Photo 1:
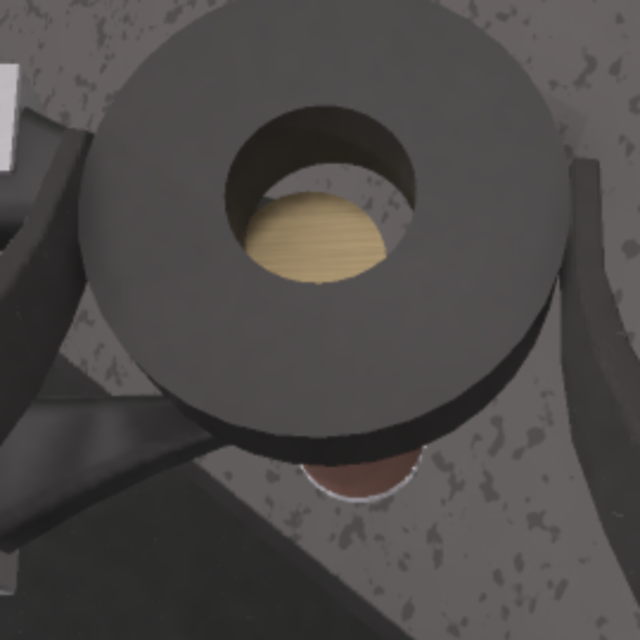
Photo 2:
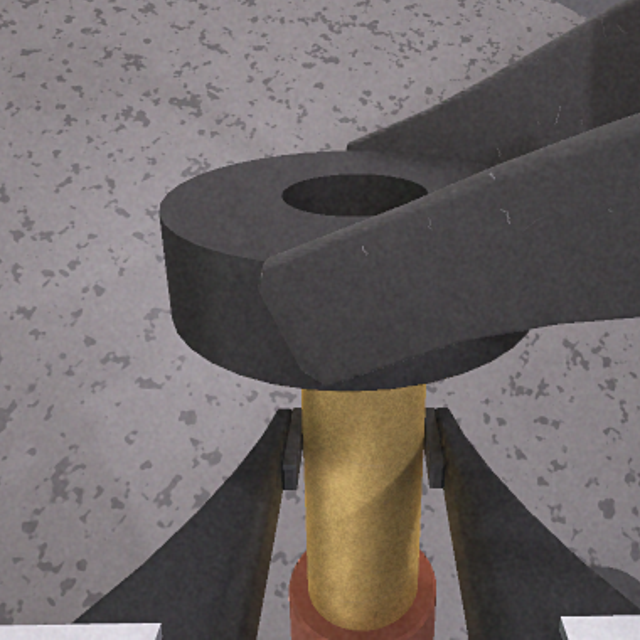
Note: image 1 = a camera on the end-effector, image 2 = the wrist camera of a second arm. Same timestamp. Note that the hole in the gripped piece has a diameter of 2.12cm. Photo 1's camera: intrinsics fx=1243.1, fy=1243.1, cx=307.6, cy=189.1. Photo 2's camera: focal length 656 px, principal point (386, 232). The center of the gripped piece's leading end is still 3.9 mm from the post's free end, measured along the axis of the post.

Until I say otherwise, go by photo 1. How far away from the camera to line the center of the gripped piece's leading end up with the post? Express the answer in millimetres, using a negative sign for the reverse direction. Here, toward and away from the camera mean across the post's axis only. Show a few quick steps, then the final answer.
Photo 1: leading end at (331, 242), post at (308, 263)
Photo 2: leading end at (356, 291), post at (364, 324)
Let g be the gap along the axis, d the offset away from photo 1's camera, and s the offset to the right in photo 1
s ≈ 3.5 mm
In photo 1 it looks 1.6 mm out along the axis: 0.35 g + 0.94 d - 0.03 s = 1.6
In photo 2 it looks 5.0 mm out along the axis: 0.88 g - 0.11 d + 0.46 s = 5.0
Solving: g = 3.9 mm, d = 0.4 mm
Final answer: -0.4
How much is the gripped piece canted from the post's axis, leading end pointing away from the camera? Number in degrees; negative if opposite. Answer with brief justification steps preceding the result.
Leading end at (331, 242)
10 mm back along its center line: (324, 211)
If it were straight, that would be at (324, 212)
The difference has a component of 0.9 px farther from the camera
At about 8.11 px/mm, that's 0.9 / 8.11 = 0.1 mm
Its rear end leans asin(0.1 / 10) = 1° that way, so its leading end points closer to the camera
Final answer: -1
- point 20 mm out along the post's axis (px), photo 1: (289, 203)
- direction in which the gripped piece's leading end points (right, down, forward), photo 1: [0.10, 0.40, 0.91]
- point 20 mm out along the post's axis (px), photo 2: (364, 197)
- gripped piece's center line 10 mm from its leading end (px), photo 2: (355, 230)
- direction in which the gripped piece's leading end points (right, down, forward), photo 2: [0.00, 0.94, 0.34]
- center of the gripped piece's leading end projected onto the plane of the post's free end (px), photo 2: (356, 314)
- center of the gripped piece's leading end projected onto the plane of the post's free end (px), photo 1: (334, 253)
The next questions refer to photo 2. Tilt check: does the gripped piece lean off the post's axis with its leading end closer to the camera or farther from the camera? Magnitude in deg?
0 degrees
